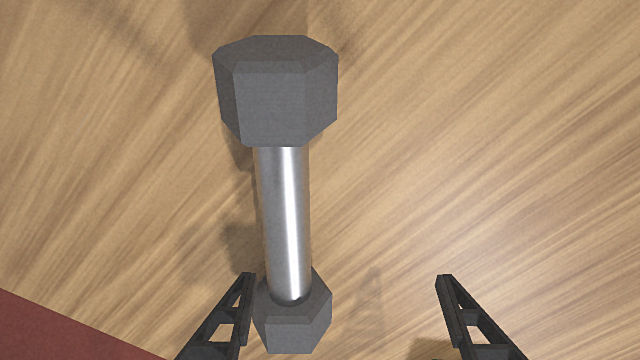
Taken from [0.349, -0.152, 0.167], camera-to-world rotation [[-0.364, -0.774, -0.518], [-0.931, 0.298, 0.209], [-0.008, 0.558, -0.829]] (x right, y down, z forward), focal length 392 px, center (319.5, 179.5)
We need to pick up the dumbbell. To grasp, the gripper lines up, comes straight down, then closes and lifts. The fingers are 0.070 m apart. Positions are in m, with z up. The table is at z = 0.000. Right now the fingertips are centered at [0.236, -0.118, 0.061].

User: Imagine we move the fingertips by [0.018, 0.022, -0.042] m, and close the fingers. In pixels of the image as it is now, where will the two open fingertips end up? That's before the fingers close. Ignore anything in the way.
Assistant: [210, 194] and [359, 196]

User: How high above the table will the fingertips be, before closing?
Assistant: 0.018 m

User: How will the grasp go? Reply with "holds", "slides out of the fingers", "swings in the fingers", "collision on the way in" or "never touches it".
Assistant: holds
